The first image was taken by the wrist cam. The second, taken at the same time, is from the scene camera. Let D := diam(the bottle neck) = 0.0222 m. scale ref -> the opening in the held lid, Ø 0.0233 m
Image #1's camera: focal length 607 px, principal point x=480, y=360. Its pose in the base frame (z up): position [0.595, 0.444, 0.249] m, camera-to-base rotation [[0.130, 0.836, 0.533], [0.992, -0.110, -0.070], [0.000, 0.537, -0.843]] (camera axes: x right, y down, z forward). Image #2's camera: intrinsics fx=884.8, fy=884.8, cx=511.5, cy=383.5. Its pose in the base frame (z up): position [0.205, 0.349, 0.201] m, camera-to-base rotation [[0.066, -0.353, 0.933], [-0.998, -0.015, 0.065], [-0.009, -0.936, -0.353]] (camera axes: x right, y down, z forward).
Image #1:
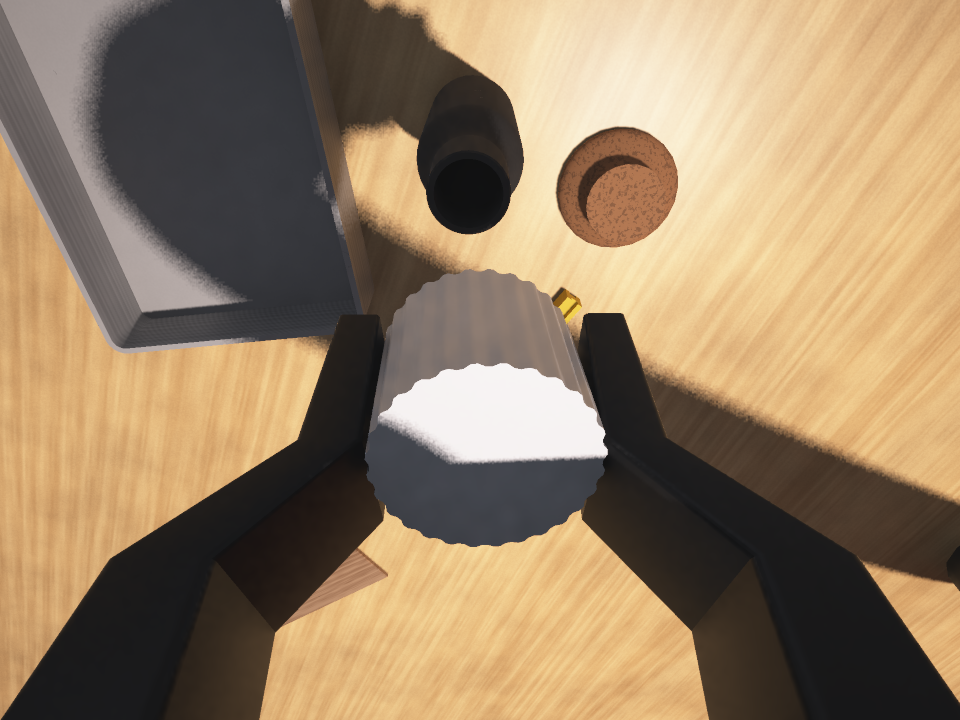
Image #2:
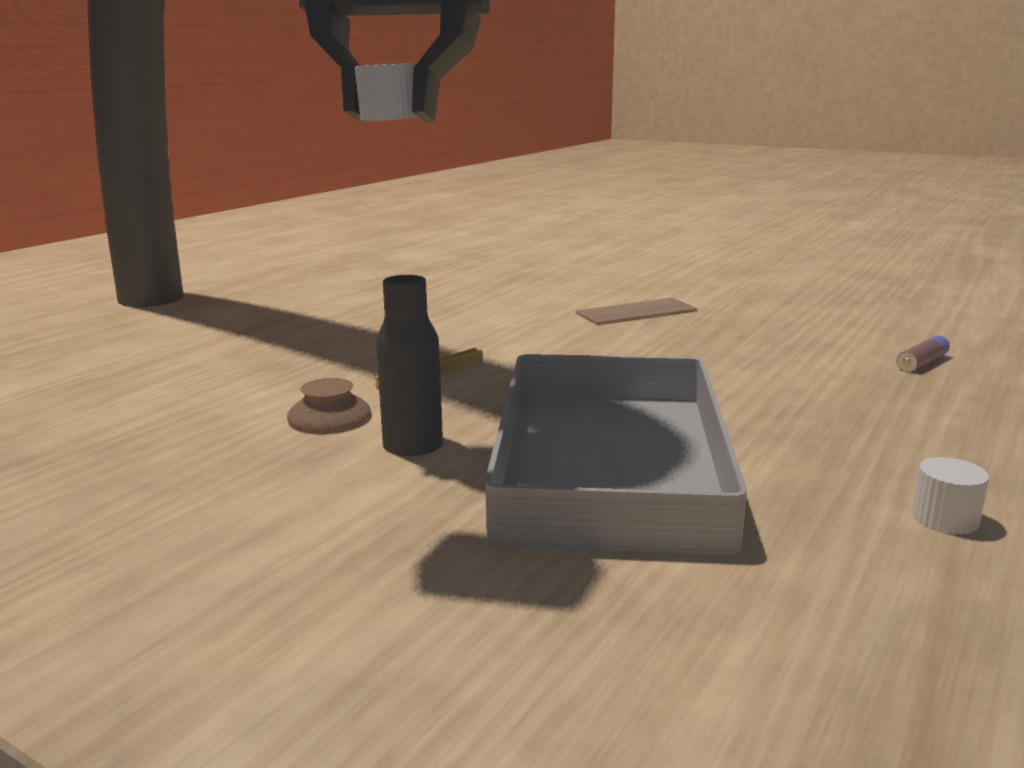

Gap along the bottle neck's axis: 79.2 mm
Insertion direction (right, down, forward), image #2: [0.01, 0.94, 0.35]
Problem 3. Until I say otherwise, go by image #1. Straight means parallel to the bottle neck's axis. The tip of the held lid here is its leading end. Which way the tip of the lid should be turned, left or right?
It should be turned to the right.
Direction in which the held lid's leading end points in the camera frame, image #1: [-0.04, -0.53, 0.84]
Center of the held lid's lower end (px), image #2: x=390, y=118
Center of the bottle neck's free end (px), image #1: x=468, y=194
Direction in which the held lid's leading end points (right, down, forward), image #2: [0.05, 0.94, 0.35]
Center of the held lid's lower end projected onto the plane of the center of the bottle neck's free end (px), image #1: x=478, y=194
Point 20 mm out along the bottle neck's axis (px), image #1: x=467, y=220
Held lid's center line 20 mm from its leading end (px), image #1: x=485, y=441
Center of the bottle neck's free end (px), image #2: x=404, y=279
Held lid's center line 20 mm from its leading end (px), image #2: x=386, y=74
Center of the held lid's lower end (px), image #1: x=478, y=355
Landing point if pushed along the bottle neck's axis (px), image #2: x=399, y=279
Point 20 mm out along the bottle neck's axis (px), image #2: x=402, y=240
